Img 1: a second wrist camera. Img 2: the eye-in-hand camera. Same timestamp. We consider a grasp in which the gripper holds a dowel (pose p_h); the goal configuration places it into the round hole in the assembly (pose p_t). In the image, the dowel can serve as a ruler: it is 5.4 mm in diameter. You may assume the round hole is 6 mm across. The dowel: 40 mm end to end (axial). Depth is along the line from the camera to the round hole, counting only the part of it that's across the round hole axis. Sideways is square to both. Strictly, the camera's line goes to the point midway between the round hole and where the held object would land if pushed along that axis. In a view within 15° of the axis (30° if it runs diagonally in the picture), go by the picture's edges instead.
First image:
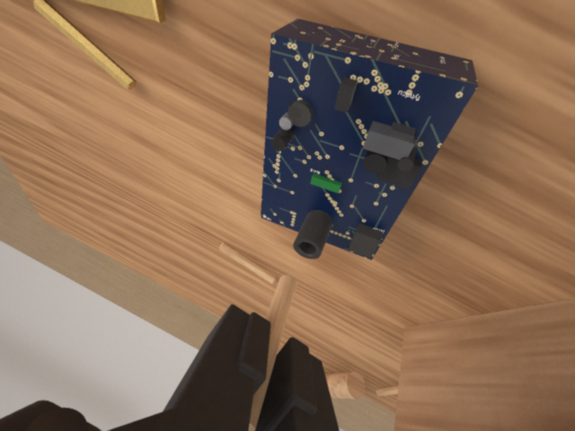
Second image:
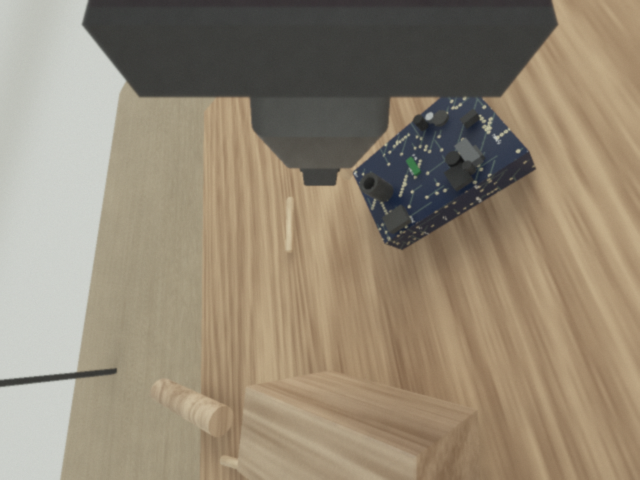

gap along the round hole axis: 11 mm
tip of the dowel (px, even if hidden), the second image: (347, 175)
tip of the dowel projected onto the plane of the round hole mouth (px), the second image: (362, 183)
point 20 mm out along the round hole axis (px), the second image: (340, 166)
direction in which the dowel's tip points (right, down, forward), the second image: [0.47, 0.21, 0.86]
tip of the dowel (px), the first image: (288, 279)
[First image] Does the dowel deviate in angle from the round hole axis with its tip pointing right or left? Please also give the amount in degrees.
5° left
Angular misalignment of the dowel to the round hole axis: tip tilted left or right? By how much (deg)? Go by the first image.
5° left
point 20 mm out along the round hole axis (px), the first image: (283, 302)
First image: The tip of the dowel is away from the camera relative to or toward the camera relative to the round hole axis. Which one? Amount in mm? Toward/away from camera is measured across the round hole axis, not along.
3 mm away
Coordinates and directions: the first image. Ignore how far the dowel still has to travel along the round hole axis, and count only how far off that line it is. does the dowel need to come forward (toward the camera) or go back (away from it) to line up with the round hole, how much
forward, 3 mm
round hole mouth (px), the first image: (306, 249)
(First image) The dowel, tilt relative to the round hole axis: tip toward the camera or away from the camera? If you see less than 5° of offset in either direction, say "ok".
away
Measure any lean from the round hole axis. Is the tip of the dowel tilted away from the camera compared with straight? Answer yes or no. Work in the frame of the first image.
yes
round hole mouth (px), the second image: (368, 182)
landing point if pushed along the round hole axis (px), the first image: (301, 252)
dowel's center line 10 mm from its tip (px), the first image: (280, 305)
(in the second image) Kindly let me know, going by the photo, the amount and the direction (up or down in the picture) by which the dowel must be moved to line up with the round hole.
Up, 2 mm
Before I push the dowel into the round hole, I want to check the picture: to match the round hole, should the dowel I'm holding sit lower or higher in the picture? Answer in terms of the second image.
higher
